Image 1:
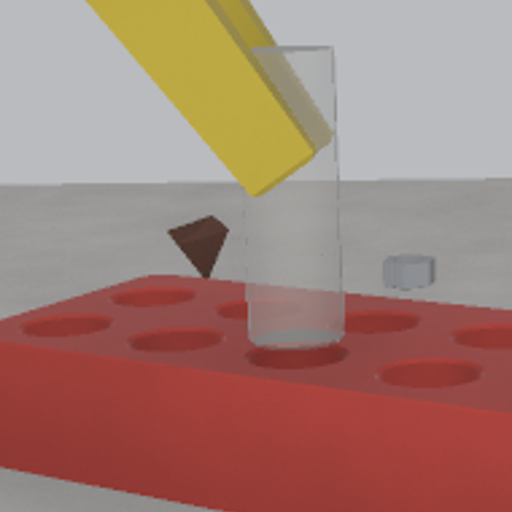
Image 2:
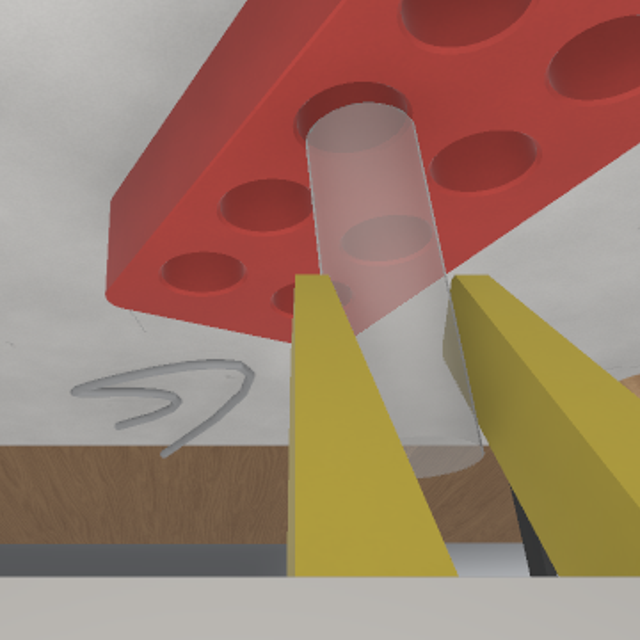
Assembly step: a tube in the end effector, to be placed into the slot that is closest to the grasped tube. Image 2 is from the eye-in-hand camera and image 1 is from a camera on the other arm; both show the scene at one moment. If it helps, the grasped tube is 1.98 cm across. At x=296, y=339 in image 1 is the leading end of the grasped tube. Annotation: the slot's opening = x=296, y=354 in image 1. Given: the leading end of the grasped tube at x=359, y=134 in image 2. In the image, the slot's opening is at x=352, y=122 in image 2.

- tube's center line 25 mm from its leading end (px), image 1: x=291, y=221
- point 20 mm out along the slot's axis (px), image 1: x=292, y=260
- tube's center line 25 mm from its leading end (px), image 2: x=378, y=250
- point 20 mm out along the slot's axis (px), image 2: x=366, y=211
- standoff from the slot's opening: 3.0 mm
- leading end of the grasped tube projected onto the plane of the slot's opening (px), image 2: x=357, y=122
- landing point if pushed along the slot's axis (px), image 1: x=297, y=353
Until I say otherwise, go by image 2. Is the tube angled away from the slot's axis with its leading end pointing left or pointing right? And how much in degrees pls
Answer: 0°
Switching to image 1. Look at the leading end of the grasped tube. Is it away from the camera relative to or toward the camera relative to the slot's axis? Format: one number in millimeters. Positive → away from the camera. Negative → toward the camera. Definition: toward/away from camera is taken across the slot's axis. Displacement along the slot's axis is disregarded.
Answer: 0.9
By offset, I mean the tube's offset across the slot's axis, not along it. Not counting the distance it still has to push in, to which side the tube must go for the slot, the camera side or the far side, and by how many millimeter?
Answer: To the camera side, 0.9 mm.
